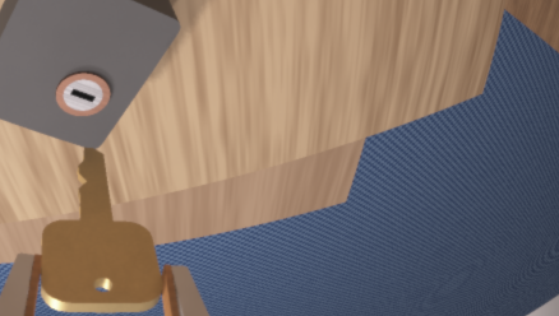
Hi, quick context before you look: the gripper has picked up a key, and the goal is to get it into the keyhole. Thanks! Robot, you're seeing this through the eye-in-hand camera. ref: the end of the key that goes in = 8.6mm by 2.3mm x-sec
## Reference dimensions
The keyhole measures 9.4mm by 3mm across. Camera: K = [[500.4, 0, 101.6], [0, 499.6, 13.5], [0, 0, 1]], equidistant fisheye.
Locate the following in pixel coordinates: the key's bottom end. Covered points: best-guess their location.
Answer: (88, 150)
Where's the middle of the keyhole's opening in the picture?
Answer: (83, 95)
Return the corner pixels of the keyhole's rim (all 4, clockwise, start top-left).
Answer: (73, 88), (96, 96), (92, 102), (69, 94)
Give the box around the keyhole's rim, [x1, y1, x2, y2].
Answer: [69, 88, 96, 102]
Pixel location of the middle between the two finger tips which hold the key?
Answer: (102, 268)
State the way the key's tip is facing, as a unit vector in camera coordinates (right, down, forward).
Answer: [-0.08, -0.33, 0.94]
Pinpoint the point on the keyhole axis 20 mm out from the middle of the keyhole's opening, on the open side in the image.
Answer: (86, 131)
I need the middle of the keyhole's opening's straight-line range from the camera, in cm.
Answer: 18.6 cm
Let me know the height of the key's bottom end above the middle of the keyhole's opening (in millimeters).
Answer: 38 mm
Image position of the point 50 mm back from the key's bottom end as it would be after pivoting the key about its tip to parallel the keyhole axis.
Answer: (102, 296)
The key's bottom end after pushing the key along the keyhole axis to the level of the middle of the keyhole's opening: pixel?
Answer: (81, 76)
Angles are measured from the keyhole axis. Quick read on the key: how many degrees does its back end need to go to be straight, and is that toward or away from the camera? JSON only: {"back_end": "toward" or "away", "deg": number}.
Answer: {"back_end": "away", "deg": 10}
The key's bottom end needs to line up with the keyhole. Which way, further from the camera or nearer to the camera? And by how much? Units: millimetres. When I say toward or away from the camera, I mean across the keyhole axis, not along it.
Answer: further, 9 mm
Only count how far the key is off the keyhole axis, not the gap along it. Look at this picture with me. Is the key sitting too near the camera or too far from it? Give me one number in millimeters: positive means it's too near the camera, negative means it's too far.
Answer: +9 mm
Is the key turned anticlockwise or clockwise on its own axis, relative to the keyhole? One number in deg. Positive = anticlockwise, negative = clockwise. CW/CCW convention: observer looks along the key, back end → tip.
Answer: 21
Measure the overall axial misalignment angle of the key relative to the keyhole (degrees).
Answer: 10°
